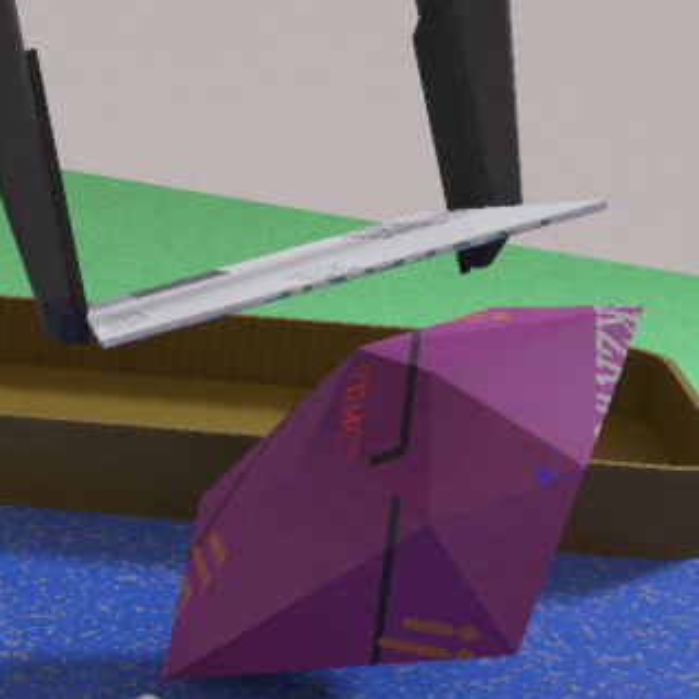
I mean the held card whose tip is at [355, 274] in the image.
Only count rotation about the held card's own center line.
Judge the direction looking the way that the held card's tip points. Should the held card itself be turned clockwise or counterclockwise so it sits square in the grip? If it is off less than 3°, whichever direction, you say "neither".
Counterclockwise
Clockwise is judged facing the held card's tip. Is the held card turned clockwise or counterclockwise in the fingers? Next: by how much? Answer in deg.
5° counterclockwise
